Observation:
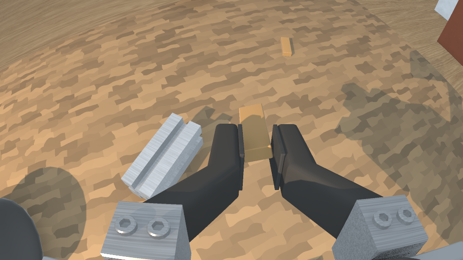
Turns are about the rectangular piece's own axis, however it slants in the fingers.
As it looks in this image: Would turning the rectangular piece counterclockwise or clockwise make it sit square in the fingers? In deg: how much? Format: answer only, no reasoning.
Clockwise, 14.1 degrees
